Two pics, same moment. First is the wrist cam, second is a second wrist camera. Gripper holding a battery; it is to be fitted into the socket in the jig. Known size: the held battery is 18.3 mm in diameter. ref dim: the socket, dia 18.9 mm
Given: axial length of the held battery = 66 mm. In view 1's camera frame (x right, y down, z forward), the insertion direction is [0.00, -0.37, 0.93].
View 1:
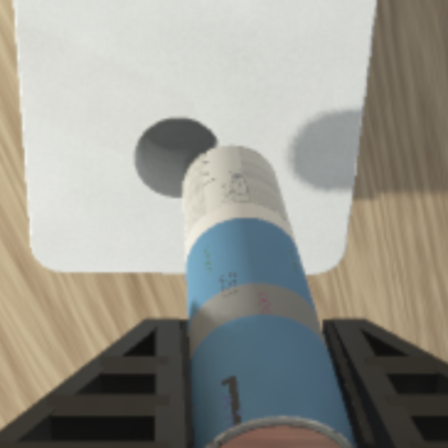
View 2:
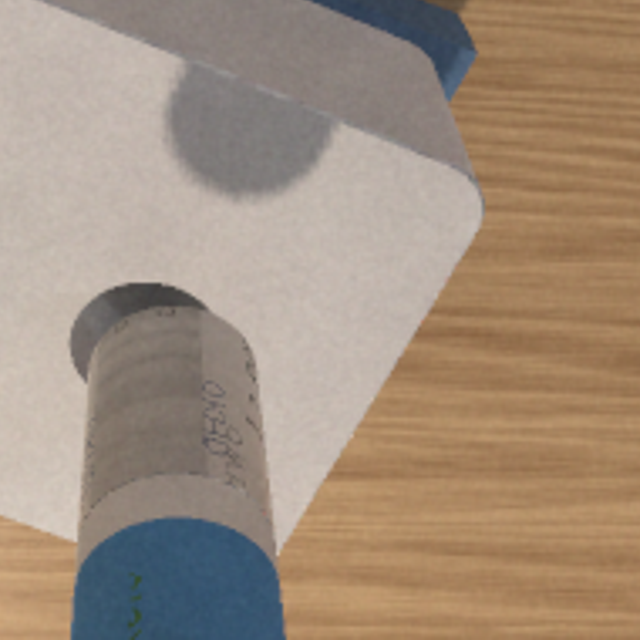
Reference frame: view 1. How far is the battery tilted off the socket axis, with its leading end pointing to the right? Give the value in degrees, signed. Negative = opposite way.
1
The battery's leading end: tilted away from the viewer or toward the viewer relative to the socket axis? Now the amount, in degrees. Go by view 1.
2° toward
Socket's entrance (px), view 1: [178, 158]
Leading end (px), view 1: [230, 186]
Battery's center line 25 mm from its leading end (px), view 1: [242, 263]
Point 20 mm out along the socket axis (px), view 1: [180, 203]
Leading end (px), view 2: [172, 371]
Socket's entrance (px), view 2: [146, 346]
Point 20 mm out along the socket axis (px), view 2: [139, 482]
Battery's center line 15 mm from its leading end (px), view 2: [175, 489]
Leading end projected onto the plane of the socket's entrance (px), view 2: [174, 283]
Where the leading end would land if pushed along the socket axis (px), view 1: [224, 156]
